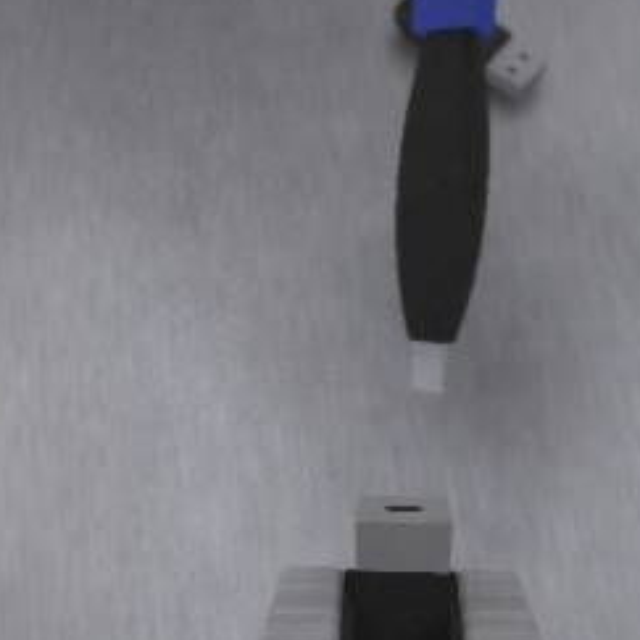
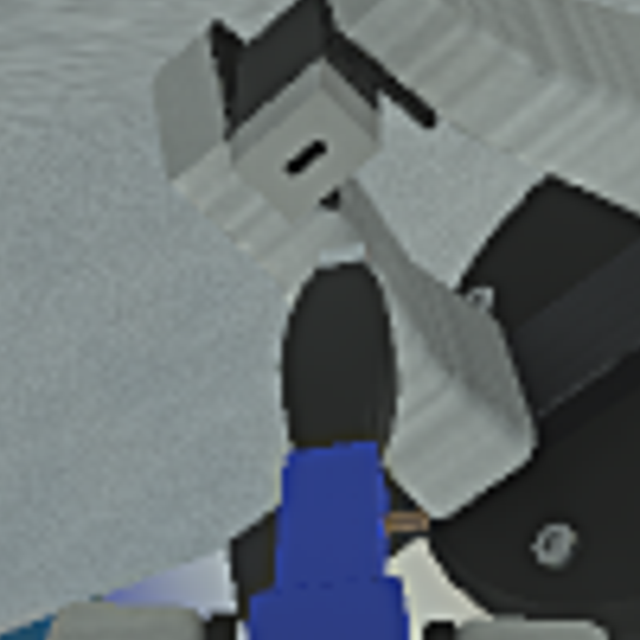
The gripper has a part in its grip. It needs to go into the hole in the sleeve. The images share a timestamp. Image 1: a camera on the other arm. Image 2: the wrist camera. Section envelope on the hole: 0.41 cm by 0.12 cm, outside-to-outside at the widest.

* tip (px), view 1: (428, 390)
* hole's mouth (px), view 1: (403, 508)
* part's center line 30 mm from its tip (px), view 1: (450, 64)
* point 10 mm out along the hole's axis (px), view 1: (406, 425)
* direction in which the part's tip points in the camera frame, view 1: [-0.05, 0.94, 0.33]
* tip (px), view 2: (344, 250)
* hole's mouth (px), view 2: (305, 158)
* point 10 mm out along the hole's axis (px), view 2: (304, 216)
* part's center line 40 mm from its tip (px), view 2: (333, 540)
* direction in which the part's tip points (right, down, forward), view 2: [0.07, -0.57, 0.82]
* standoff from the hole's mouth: 14.6 mm
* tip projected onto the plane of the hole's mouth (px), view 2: (343, 163)
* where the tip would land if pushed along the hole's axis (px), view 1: (422, 518)
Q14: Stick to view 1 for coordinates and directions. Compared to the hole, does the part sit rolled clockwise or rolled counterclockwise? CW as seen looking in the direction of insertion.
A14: clockwise
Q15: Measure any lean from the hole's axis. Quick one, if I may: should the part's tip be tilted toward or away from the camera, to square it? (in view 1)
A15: Away
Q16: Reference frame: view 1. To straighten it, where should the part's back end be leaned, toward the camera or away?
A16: It should be leaned toward the camera.
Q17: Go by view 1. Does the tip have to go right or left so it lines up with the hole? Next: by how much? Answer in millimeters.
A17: left, 2.2 mm
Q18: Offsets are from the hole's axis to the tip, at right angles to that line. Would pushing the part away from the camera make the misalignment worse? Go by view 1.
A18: No
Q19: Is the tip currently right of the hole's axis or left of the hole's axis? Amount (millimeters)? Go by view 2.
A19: right, 3.2 mm
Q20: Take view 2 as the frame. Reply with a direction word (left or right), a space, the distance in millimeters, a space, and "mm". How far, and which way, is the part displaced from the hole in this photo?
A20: right 3.2 mm
